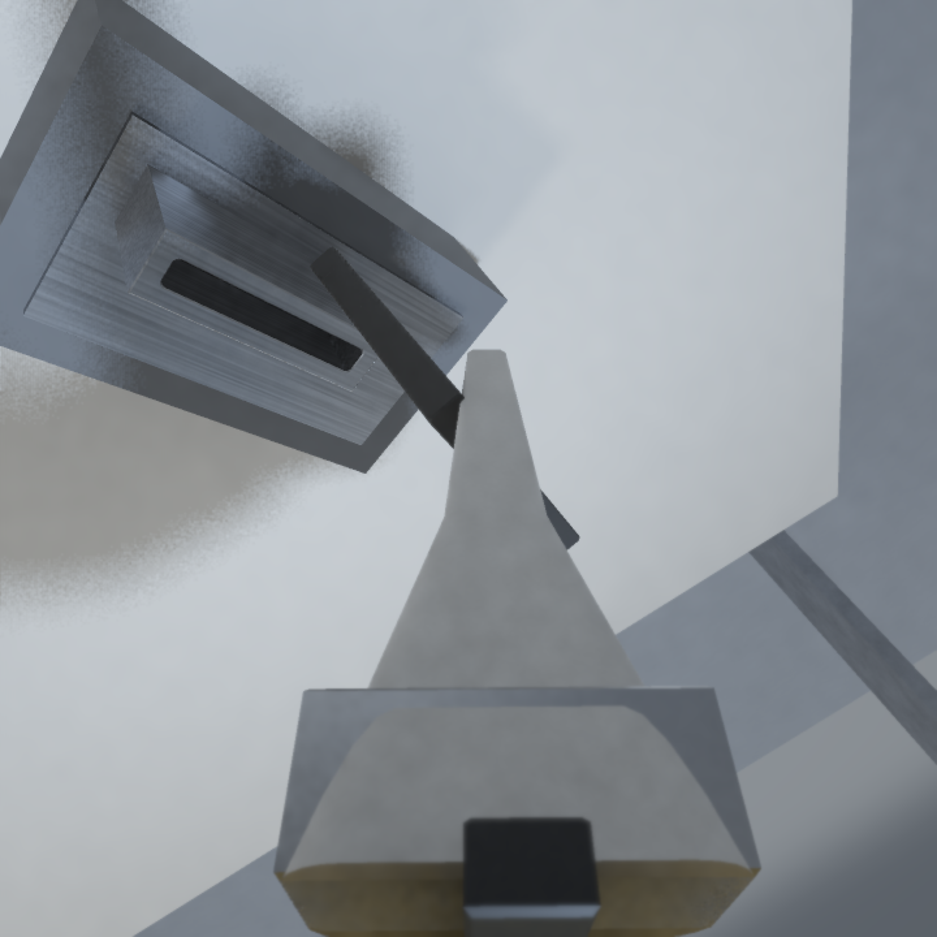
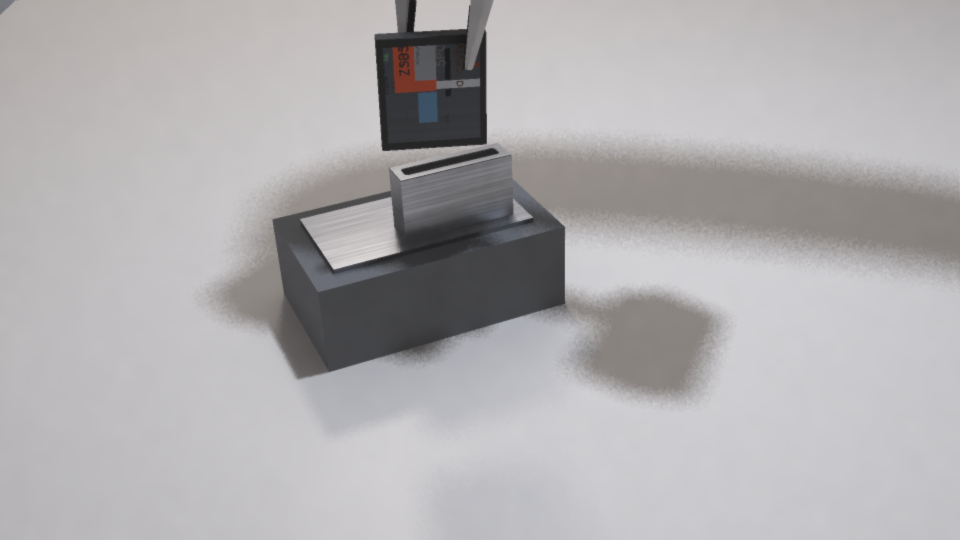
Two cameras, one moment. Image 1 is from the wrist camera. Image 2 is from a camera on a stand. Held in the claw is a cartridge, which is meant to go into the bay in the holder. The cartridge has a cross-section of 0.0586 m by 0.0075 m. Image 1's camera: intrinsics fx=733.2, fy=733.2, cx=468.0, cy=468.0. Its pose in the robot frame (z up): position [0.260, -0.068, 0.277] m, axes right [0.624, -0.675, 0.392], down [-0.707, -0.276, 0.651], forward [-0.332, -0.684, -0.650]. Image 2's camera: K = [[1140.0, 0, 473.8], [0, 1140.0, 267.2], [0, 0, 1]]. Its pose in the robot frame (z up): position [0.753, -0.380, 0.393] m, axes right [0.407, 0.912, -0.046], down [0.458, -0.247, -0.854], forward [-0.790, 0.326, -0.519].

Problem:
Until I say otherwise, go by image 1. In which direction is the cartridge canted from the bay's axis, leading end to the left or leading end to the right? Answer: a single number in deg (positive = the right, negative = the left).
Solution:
-5

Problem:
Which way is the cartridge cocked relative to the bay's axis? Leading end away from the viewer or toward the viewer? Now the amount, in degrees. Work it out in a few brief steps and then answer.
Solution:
Leading end at [389, 334]
30 mm back along its center line: [437, 393]
If it were straight, that would be at [430, 402]
The difference has a component of 4.6 px toward the viewer
At about 3.15 px/mm, that's 4.6 / 3.15 = 1.5 mm
Its rear end leans asin(1.5 / 30) = 3° that way, so its leading end points away from the viewer
Answer: away, 3°

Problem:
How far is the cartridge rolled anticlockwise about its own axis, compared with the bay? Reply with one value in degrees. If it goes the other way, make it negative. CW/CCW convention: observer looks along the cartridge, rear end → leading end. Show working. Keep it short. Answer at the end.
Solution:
Across its leading end, its midline runs from [378, 343] to [399, 325]
Matched to the bay, that would run from [381, 346] to [397, 322]
So it's rolled about 18° clockwise
Answer: -18

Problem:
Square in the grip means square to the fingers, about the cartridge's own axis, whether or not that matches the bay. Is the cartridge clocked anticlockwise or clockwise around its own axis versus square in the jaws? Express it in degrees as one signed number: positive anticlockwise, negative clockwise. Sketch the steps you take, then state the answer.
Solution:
Across its leading end, its midline runs from [378, 343] to [399, 325]
Square in the fingers, that would run from [375, 338] to [402, 330]
So it's rolled about 29° anticlockwise
Answer: 29
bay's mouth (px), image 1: [271, 321]
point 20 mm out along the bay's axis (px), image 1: [288, 362]
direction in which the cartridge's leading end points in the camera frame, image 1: [-0.45, -0.58, 0.68]
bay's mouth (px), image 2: [450, 161]
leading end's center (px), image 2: [434, 144]
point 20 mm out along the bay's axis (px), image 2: [448, 130]
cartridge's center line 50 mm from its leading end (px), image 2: [431, 63]
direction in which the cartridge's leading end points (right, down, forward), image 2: [0.01, 0.81, 0.59]
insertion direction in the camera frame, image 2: [0.05, 0.85, 0.52]
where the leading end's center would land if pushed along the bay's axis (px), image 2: [436, 181]
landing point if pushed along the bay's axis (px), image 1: [362, 290]
